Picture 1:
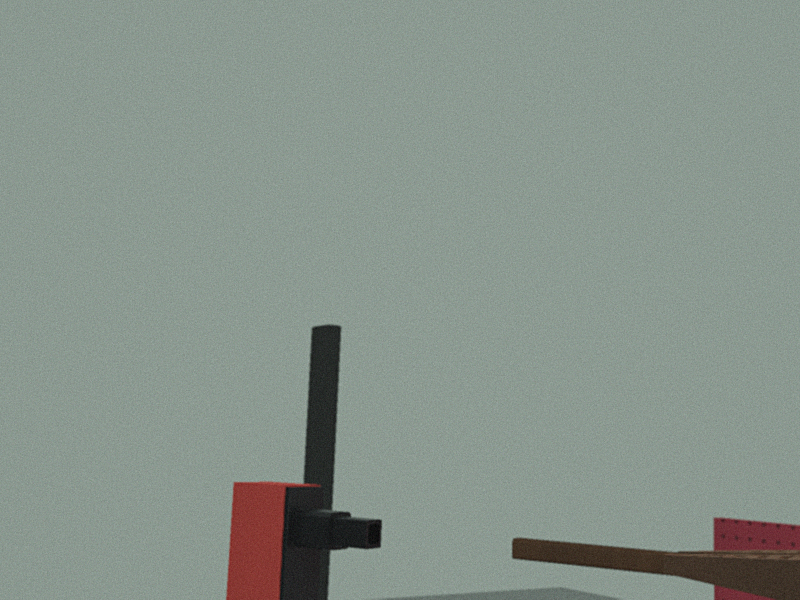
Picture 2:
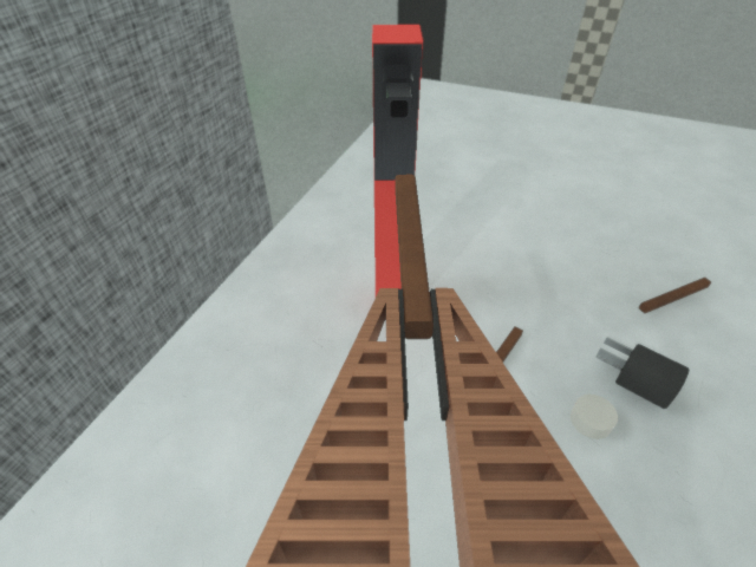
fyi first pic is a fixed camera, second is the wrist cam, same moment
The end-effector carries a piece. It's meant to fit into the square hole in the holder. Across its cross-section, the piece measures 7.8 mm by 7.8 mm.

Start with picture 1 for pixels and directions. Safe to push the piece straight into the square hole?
Yes. It's lined up and straight, so guide it straight in.
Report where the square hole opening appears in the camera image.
(373, 534)
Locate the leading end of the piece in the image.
(516, 548)
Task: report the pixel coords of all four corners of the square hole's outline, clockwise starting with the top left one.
(368, 524), (379, 523), (379, 544), (367, 545)
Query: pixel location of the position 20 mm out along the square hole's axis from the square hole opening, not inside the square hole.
(414, 538)
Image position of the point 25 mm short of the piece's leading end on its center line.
(577, 554)
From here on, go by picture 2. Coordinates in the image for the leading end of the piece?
(405, 183)
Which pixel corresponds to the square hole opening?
(399, 109)
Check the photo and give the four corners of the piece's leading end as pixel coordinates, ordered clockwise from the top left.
(395, 174), (416, 174), (414, 192), (394, 192)
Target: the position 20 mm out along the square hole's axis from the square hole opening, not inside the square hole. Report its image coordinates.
(400, 128)
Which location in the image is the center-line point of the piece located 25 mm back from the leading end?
(408, 223)
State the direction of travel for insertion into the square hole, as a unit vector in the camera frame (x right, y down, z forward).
[0.00, -0.70, 0.72]
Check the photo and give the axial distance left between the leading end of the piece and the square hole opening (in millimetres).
65.6
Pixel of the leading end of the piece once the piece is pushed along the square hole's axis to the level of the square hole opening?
(399, 109)
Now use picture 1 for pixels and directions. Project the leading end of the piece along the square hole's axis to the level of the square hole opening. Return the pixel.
(374, 534)
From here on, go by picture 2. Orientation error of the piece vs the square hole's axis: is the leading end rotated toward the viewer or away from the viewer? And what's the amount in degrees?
0 degrees
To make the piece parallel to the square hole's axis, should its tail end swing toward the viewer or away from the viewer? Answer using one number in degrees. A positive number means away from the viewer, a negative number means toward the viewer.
0
